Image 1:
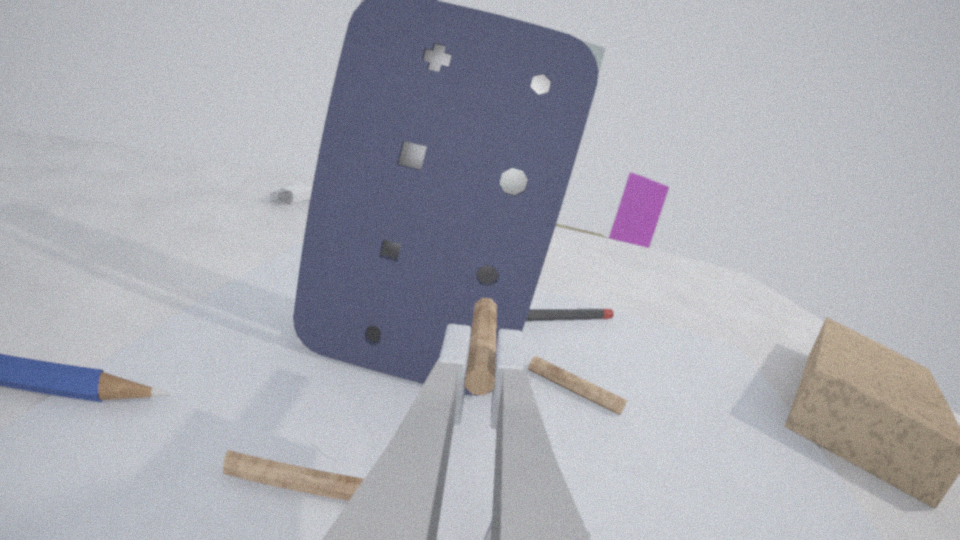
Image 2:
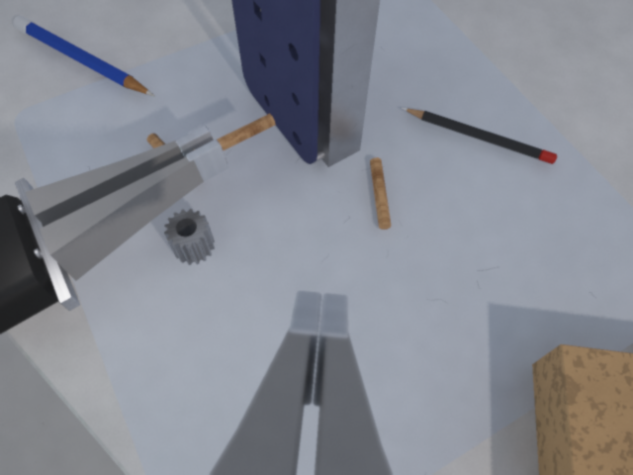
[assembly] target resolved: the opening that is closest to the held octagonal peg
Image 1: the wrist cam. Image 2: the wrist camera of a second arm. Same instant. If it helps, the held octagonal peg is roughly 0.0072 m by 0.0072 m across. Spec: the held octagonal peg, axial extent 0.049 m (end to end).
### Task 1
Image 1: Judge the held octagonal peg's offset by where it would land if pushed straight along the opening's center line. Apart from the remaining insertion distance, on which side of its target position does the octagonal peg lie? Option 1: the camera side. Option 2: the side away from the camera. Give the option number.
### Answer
2

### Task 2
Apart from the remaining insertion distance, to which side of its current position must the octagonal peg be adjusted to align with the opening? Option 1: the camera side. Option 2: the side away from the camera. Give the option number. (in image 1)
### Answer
1
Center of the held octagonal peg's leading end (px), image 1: (485, 308)
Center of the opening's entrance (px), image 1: (487, 276)
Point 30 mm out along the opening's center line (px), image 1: (484, 307)
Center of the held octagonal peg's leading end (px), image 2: (271, 119)
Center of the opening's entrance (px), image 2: (295, 99)
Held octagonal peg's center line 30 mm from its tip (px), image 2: (225, 142)
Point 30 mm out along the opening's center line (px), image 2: (249, 121)
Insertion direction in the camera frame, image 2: [0.84, -0.48, 0.27]
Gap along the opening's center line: 16.6 mm
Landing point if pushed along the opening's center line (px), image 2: (296, 107)
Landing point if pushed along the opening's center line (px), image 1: (486, 291)
